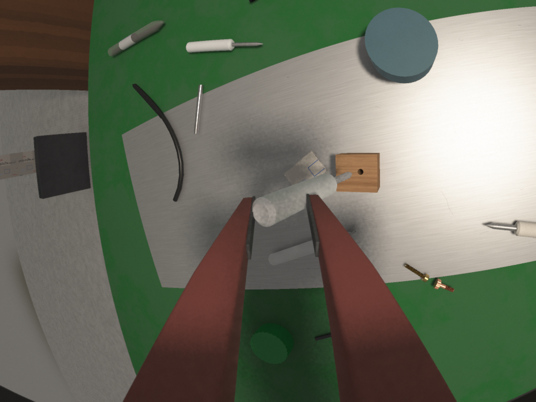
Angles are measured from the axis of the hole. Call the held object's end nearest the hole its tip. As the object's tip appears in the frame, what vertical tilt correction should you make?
Tip tilted down

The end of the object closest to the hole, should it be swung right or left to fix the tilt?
It should be swung left.

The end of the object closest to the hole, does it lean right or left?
It leans right.

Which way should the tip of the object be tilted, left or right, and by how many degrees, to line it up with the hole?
Left, 12 degrees

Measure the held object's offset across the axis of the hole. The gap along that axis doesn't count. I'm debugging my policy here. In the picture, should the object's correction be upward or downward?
Downward

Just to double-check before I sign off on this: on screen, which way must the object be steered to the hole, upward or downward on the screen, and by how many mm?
Downward, 3.3 mm
